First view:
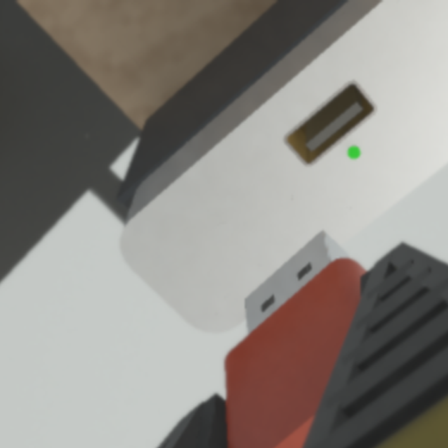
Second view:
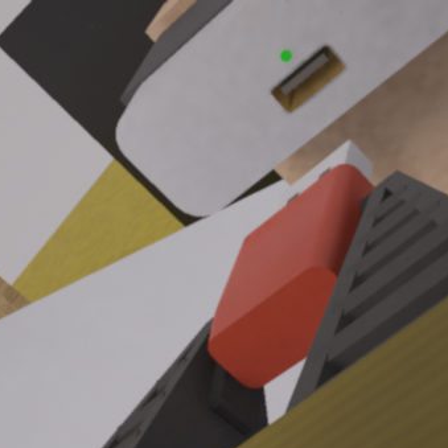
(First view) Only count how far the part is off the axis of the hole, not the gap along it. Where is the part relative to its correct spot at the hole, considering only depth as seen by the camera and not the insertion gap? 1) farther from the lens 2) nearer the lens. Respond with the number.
1

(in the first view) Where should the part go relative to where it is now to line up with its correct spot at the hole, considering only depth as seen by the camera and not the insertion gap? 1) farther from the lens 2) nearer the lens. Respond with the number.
2

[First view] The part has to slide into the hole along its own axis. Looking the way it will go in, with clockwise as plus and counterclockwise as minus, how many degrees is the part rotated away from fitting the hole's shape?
-2.1°

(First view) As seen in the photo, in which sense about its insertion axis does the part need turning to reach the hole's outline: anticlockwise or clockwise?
clockwise

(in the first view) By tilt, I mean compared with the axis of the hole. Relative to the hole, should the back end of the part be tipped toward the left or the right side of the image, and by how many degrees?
Toward the left side, 5.0 degrees

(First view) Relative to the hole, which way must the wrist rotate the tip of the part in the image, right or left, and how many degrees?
Right, 5.0 degrees

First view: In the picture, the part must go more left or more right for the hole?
More right

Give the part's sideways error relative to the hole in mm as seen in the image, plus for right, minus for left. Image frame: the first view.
-4.7 mm
